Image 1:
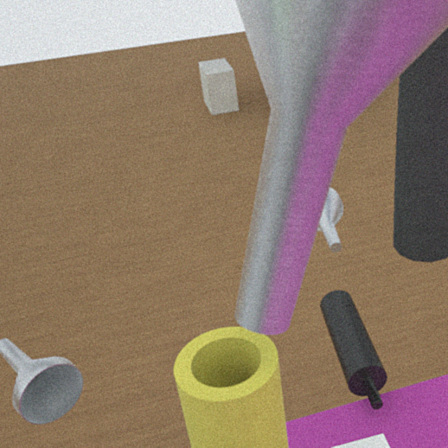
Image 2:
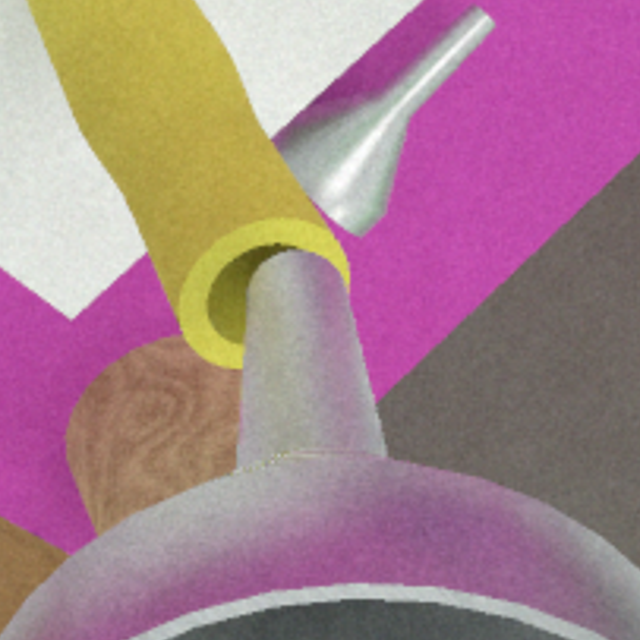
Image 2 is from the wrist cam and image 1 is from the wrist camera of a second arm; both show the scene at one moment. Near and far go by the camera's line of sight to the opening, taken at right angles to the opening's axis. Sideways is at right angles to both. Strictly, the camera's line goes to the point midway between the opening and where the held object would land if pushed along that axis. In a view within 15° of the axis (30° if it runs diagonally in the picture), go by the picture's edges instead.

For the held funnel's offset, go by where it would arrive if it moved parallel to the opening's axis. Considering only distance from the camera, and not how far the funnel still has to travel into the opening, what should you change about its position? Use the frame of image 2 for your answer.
Move it farther from the camera
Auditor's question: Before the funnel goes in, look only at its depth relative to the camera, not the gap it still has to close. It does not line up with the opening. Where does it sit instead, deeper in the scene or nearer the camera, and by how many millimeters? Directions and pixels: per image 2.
Nearer the camera, 9 mm
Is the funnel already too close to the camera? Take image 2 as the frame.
Yes
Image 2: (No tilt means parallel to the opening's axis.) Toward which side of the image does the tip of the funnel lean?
Right
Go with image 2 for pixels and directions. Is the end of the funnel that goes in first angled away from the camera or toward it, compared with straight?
away
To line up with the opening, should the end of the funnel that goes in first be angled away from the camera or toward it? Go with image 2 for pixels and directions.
toward
